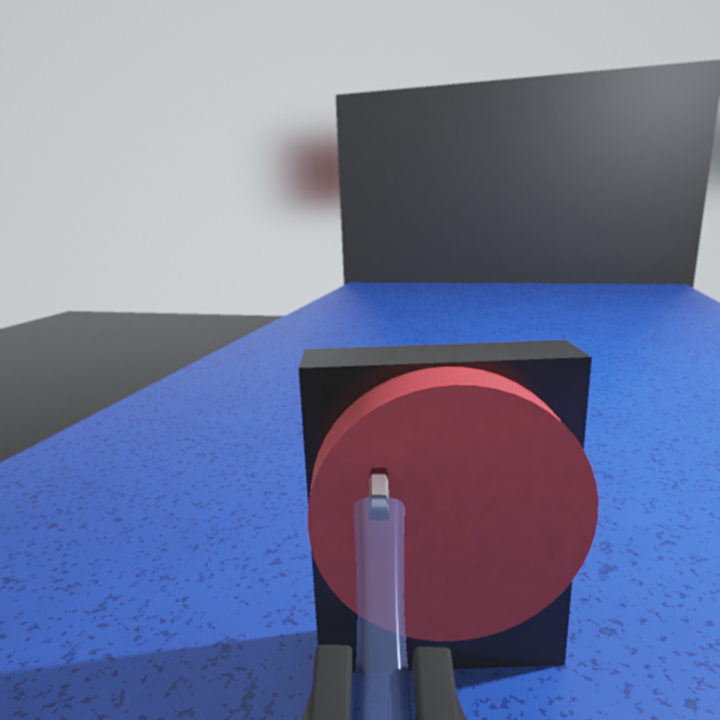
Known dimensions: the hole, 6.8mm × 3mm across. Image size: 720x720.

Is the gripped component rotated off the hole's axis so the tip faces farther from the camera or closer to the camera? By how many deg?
closer, 17°
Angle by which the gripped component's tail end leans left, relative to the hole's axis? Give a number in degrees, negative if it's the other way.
3
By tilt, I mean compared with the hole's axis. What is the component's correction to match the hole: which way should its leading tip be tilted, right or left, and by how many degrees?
Left, 3 degrees
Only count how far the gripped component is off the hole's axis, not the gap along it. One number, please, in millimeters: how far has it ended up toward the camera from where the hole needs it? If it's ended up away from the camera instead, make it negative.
+2 mm
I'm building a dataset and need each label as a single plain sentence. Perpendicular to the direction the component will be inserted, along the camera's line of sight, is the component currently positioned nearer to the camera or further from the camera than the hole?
It is positioned nearer to the camera.
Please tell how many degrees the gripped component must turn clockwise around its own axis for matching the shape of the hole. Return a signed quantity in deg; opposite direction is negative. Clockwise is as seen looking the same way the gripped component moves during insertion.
-3
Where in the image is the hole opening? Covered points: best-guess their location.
(378, 471)
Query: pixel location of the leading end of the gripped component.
(378, 477)
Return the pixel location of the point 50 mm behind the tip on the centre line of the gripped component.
(381, 638)
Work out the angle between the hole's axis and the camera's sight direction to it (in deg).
28°
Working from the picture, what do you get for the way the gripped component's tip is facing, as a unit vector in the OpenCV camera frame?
[0.02, -0.55, 0.84]
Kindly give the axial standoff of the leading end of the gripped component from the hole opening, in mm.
7 mm
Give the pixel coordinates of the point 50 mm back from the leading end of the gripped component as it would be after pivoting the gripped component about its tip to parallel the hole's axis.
(388, 590)
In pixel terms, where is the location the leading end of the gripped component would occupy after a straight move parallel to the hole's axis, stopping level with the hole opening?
(377, 466)
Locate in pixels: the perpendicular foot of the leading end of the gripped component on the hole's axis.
(379, 483)
